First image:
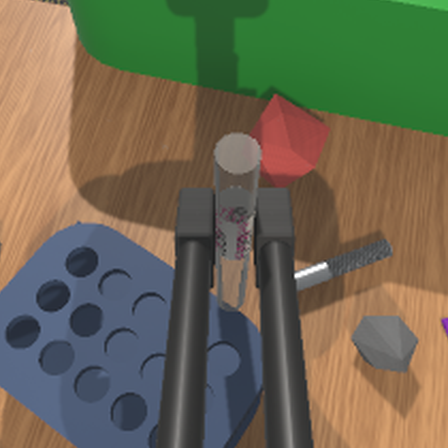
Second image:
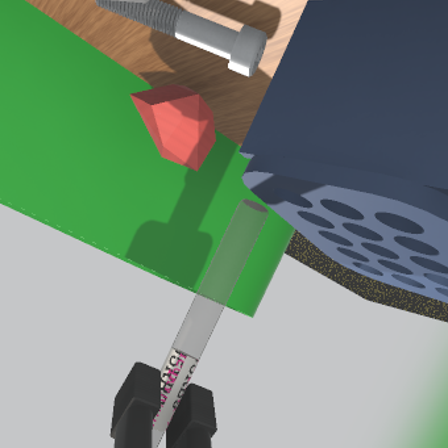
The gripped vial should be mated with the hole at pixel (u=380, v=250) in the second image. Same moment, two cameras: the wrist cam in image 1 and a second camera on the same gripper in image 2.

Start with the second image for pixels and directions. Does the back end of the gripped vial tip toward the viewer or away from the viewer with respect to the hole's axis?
Toward
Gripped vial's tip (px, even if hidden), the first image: x=230, y=298
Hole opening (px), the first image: x=121, y=345
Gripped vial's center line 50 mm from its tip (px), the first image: x=233, y=241
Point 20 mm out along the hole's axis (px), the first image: x=111, y=326
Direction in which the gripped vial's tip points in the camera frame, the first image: [-0.02, 0.47, 0.88]
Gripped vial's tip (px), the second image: x=255, y=205
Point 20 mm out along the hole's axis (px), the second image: x=347, y=315
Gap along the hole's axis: 2.0 mm
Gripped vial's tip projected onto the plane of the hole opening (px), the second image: x=258, y=199
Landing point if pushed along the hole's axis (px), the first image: x=230, y=300
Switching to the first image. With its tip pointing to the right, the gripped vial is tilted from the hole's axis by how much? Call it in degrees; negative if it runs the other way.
0
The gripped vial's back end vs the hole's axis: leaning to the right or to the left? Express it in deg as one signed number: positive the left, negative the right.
0
